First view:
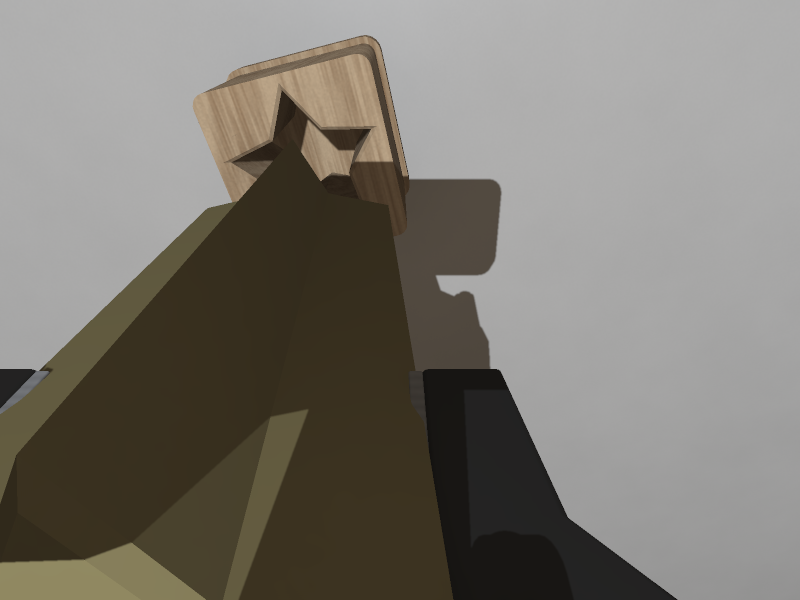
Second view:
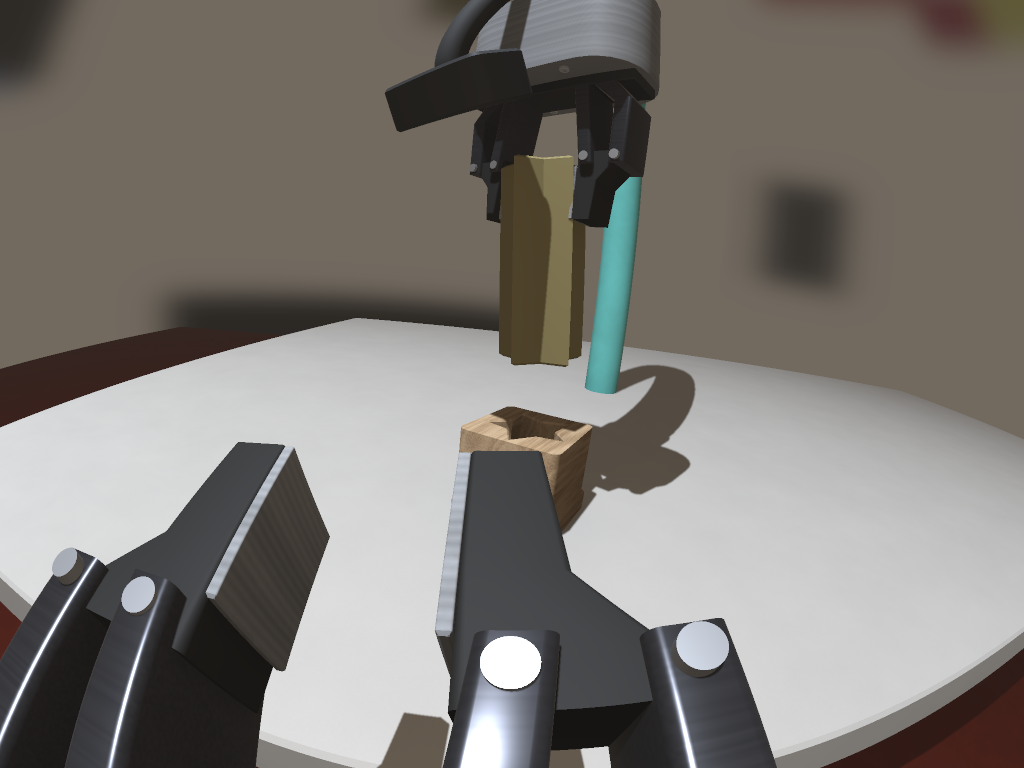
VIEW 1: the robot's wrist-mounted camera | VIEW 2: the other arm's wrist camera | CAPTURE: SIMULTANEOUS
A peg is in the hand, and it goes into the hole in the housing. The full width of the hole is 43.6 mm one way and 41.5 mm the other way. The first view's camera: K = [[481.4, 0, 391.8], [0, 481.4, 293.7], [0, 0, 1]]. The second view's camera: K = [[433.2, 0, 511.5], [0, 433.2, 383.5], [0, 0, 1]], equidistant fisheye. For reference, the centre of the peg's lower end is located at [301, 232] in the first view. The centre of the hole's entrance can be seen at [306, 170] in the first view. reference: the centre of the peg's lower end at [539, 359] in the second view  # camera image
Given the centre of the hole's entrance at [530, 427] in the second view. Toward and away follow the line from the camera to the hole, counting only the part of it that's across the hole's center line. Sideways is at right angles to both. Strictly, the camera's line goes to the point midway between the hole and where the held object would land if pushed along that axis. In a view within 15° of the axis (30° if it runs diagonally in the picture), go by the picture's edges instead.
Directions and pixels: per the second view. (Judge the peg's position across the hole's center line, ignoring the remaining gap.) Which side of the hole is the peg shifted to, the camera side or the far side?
The far side, 6 mm.

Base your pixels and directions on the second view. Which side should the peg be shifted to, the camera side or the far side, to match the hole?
The camera side, 6 mm.

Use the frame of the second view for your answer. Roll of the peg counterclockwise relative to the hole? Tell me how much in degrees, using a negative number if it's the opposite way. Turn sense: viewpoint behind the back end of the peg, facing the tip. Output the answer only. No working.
-13

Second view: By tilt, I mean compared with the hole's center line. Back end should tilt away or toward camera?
away

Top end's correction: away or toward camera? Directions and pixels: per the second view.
away
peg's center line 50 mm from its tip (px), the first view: [264, 338]
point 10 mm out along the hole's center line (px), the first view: [301, 180]
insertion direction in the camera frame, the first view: [0.00, -0.52, 0.86]
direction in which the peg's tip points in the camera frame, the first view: [-0.05, -0.44, 0.90]
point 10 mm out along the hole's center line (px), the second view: [532, 408]
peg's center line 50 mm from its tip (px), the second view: [542, 258]
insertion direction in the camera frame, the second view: [-0.11, 0.97, 0.22]
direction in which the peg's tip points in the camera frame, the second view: [-0.01, 0.97, 0.26]
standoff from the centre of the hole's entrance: 0.034 m
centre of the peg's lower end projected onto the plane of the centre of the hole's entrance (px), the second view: [531, 423]
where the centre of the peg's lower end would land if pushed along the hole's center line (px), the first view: [319, 187]

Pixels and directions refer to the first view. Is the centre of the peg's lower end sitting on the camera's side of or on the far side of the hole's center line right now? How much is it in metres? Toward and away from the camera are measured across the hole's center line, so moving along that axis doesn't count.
far side, 0.003 m

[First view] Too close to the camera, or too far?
Too far.
